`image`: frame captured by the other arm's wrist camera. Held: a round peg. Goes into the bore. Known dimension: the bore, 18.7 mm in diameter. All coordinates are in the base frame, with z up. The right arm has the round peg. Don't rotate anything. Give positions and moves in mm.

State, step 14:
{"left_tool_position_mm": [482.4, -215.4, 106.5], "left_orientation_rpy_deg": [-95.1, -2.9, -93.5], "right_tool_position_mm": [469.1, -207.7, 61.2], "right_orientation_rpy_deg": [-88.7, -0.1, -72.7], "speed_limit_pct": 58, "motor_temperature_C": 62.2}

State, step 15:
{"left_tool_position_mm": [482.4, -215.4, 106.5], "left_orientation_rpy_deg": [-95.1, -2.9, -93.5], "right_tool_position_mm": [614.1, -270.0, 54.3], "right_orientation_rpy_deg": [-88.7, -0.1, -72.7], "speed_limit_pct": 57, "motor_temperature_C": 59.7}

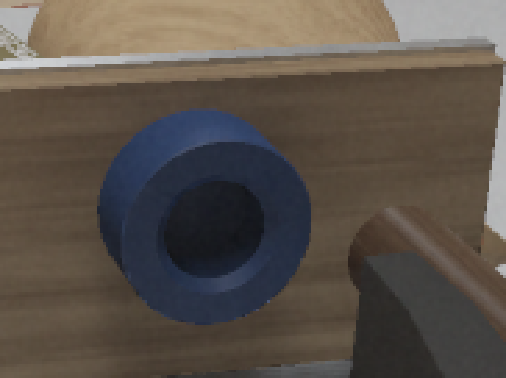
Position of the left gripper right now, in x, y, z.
[482.4, -215.4, 106.5]
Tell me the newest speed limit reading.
57%
